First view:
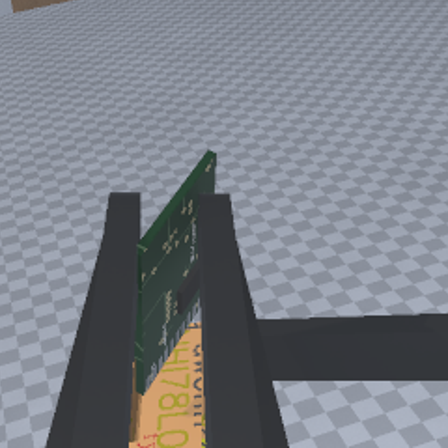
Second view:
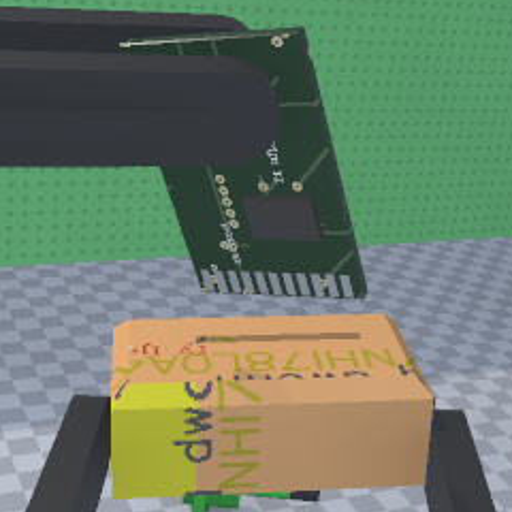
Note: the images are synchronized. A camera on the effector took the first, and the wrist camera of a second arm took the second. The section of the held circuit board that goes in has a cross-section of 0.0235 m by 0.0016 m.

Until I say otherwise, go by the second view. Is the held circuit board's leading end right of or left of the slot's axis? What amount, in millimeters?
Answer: right, 0.3 mm

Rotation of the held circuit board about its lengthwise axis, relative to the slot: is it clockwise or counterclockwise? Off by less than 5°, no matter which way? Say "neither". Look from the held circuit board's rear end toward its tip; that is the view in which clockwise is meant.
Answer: clockwise

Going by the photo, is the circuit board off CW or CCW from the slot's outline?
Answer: It's off 30° CW.

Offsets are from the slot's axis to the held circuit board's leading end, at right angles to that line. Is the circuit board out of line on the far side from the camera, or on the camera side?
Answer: On the camera side, 8.7 mm.

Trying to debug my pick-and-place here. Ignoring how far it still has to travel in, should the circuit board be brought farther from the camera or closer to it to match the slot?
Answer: Farther

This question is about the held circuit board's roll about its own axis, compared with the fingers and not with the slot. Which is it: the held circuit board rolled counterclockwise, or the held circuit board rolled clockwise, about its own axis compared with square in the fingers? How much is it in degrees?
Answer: clockwise, 30°

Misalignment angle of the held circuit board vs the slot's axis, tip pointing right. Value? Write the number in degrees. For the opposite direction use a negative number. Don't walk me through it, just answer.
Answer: 15

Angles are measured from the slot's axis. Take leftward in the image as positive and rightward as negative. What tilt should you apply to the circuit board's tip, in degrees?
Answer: 15°

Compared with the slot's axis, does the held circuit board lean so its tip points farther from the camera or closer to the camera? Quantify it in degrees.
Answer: farther, 12°

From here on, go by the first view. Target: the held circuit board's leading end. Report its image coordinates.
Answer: (174, 340)

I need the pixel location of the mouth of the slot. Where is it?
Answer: (137, 390)

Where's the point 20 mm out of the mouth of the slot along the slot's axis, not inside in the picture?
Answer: (118, 301)

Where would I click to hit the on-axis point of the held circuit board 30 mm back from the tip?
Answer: (176, 230)

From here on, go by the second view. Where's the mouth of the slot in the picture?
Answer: (278, 337)

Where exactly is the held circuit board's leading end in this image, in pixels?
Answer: (282, 292)

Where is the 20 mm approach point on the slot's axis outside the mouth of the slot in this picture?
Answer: (284, 207)

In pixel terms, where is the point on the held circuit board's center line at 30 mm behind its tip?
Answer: (224, 93)

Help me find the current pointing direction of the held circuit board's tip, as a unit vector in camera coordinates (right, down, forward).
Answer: [0.23, 0.83, 0.50]

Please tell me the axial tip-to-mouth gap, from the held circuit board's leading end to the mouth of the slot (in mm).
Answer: 11.1 mm

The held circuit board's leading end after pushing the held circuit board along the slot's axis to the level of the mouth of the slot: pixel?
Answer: (279, 367)

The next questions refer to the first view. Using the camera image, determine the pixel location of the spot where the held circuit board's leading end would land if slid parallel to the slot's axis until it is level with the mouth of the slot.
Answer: (183, 390)
